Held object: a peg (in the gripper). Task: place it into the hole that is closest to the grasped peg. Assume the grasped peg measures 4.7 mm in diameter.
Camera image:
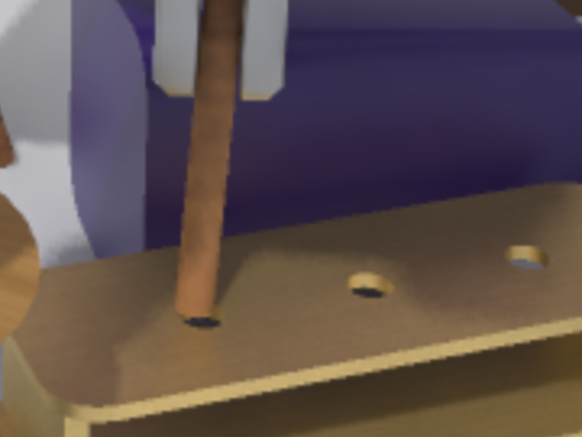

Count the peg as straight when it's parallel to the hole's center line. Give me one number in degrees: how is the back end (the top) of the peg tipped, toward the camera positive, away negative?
-12°
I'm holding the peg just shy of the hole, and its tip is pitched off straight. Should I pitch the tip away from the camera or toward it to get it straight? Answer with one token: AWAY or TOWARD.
AWAY
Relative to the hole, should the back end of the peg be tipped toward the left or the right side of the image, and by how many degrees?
Toward the left side, 3 degrees
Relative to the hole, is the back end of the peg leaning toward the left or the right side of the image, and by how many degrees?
Toward the right side, 3 degrees
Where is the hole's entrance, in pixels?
(203, 315)
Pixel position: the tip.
(193, 309)
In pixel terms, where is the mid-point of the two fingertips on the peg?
(217, 91)
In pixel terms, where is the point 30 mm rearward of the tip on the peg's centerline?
(217, 73)
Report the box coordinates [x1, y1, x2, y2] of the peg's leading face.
[174, 302, 212, 316]
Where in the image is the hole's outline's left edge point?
(179, 313)
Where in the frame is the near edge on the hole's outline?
(202, 328)
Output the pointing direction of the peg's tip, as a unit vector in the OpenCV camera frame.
[-0.06, 0.97, 0.26]
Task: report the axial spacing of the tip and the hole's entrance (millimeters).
0.6 mm
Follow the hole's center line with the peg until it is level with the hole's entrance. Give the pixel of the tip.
(193, 314)
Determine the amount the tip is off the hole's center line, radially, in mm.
1.2 mm
